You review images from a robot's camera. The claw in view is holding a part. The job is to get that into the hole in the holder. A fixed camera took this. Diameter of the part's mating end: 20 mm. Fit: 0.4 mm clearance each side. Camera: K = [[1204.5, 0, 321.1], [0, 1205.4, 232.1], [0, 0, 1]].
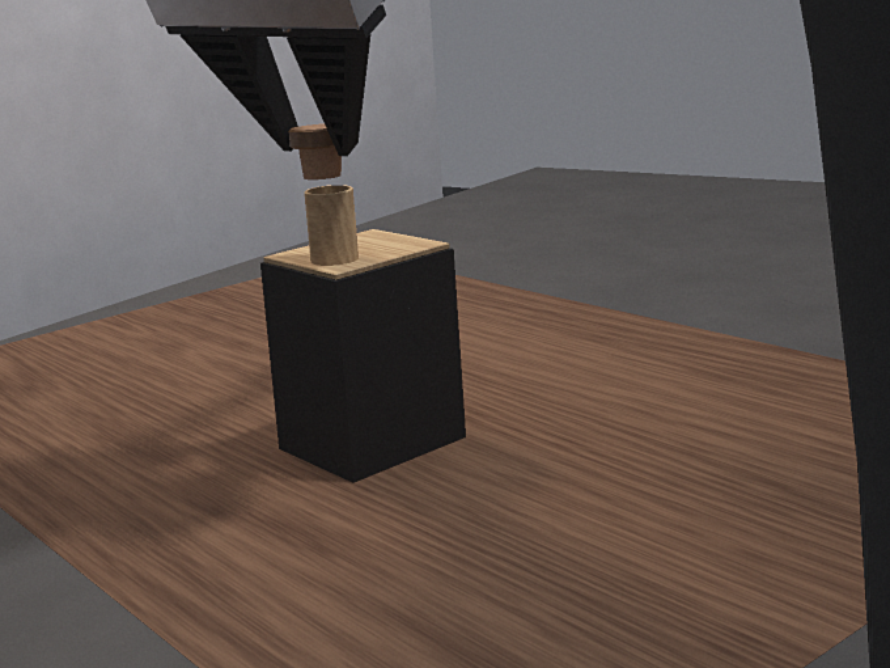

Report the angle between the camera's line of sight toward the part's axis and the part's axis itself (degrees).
82
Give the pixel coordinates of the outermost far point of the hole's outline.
(328, 185)
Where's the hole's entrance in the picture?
(328, 189)
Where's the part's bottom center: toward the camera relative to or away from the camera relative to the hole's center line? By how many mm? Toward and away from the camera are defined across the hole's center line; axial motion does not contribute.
Hard to tell from this view: probably between 13 mm toward and 2 mm away. A closer look or another angle would help.
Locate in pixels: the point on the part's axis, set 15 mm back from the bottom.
(319, 145)
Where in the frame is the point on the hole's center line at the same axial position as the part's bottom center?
(327, 174)
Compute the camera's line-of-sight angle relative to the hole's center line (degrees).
80
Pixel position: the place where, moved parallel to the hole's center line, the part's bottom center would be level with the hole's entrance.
(323, 192)
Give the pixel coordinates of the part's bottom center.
(322, 176)
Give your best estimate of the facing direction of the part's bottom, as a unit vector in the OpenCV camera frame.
[0.09, 0.98, 0.18]
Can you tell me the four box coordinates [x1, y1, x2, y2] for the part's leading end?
[303, 174, 341, 179]
